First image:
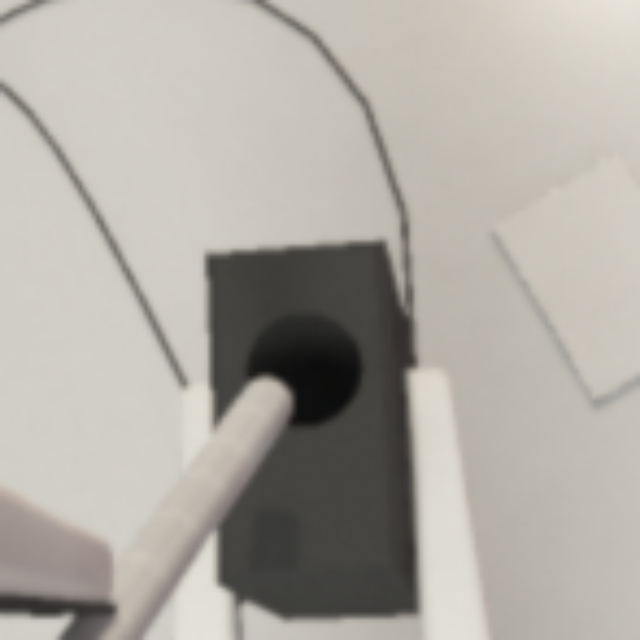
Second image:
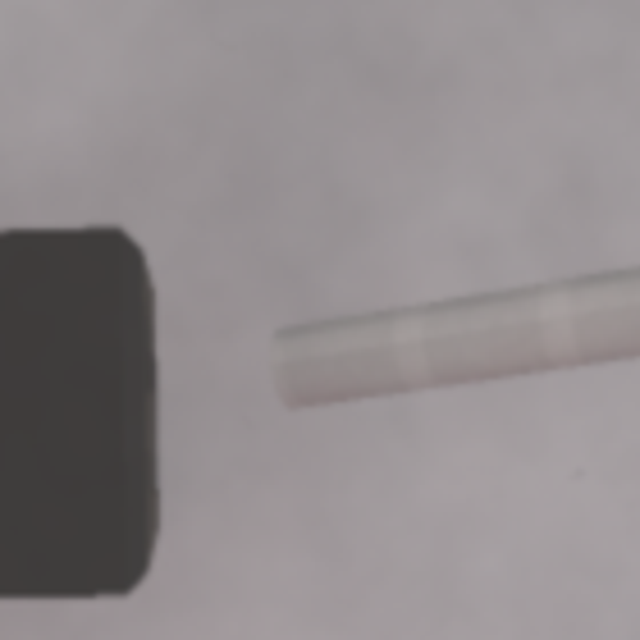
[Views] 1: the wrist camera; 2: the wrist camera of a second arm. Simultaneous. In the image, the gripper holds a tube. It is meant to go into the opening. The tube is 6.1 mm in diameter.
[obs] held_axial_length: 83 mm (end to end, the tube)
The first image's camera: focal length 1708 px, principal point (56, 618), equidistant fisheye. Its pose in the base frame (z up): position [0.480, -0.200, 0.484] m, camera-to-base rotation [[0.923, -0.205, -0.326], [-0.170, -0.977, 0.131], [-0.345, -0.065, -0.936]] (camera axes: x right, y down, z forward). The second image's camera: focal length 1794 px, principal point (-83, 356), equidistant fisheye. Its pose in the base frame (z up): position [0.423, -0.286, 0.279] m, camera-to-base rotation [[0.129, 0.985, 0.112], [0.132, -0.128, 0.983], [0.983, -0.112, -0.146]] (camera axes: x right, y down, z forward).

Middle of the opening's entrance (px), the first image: (304, 369)
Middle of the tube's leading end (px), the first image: (267, 403)
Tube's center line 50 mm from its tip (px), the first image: (153, 565)
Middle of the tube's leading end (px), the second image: (288, 368)
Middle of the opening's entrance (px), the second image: (154, 418)
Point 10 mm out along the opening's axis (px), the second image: (281, 416)
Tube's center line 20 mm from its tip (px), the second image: (539, 328)
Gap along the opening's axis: 1.0 cm
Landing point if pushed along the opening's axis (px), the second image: (151, 371)
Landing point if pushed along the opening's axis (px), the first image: (278, 419)

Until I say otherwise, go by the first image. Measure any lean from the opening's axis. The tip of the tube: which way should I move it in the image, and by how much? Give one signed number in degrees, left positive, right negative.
6°

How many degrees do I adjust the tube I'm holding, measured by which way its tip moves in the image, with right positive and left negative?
-6°

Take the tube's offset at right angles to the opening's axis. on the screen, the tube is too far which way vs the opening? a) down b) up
a

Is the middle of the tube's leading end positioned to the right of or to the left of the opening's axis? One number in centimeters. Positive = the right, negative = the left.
-0.3

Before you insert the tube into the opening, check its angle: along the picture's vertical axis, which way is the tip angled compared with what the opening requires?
Up

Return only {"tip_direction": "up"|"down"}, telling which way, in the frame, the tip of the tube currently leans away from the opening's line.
{"tip_direction": "up"}
